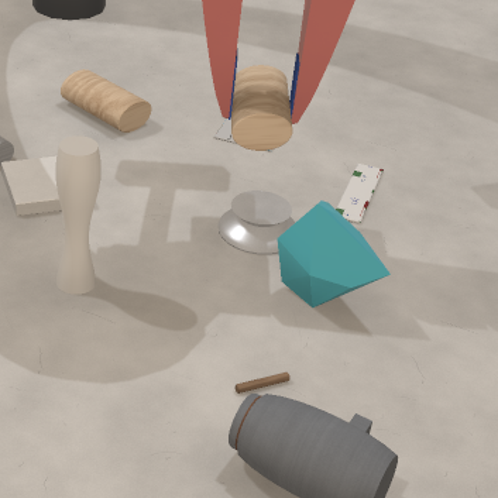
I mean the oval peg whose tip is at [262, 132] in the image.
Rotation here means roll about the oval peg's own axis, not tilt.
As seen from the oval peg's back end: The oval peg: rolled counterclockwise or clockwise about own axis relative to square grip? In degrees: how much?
9° clockwise

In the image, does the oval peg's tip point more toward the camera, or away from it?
Toward
